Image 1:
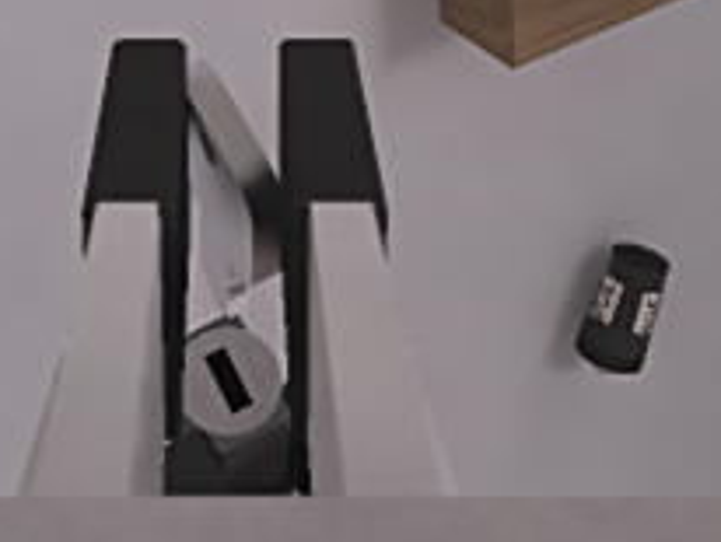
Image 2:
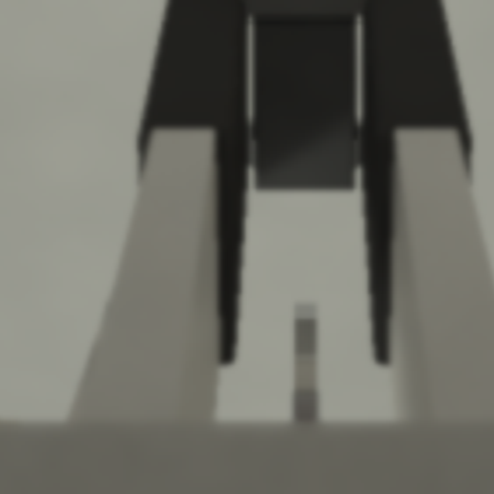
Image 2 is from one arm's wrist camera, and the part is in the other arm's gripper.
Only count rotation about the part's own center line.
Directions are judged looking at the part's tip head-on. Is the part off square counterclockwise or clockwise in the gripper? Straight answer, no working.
Clockwise
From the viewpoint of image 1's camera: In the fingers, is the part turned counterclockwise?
Yes
